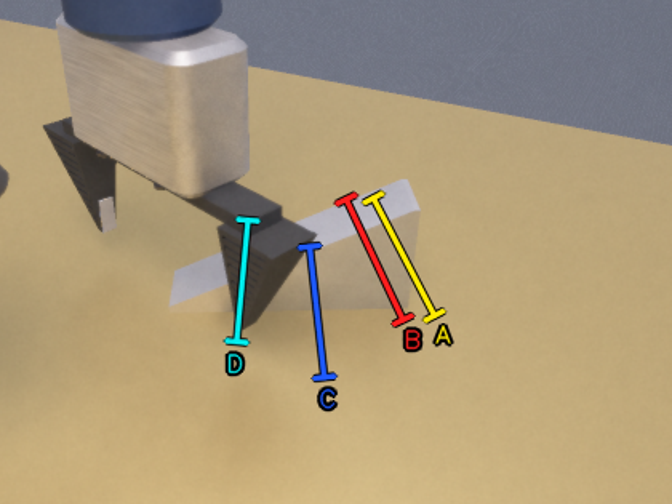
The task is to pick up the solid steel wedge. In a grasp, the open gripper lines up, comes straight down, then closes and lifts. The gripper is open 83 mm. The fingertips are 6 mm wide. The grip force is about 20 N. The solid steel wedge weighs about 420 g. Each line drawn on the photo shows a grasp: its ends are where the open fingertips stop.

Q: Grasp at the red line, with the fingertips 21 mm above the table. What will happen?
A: It's held firmly, and lifts cleanly.
